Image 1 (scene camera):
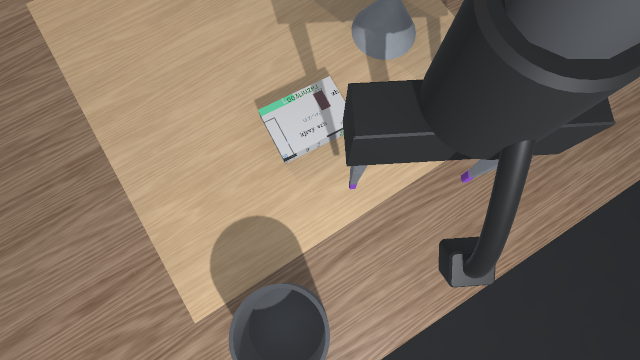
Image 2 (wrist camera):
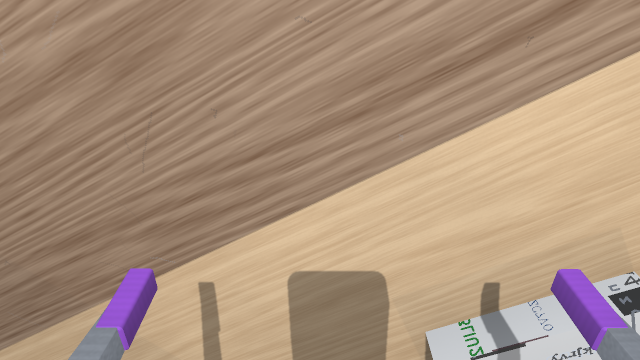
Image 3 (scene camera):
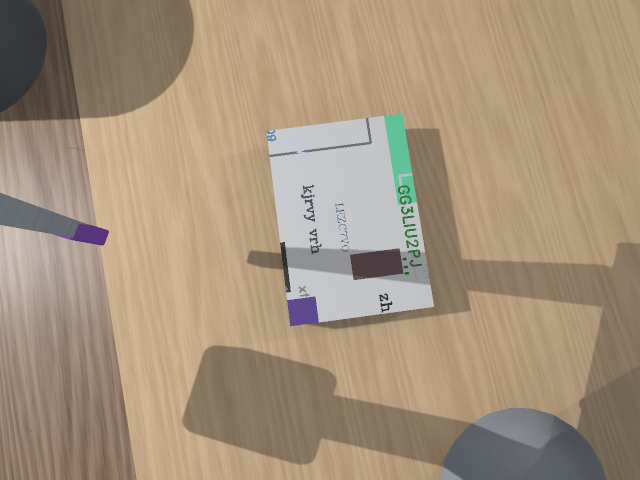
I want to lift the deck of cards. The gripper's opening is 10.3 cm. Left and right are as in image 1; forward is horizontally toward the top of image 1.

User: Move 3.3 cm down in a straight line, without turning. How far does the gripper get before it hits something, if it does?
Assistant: All the way
